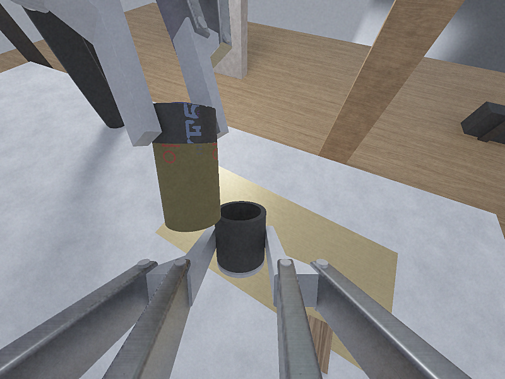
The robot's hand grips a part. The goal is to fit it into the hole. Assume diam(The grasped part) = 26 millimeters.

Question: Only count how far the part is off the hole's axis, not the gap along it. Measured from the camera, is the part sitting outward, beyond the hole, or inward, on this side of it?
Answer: Inward

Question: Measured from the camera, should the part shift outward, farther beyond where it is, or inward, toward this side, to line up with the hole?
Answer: Outward

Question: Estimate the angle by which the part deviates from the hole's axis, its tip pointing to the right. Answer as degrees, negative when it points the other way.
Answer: 0
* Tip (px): (194, 218)
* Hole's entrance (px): (240, 210)
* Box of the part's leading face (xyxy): [165, 207, 220, 232]
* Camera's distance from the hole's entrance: 11.5 cm
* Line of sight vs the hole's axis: 65 deg
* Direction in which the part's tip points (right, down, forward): [-0.01, 0.95, 0.31]

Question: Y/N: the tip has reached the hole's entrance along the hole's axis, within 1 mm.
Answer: No
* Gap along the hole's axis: 7 mm
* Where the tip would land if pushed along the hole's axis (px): (195, 231)
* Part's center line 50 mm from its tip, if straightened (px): (182, 107)
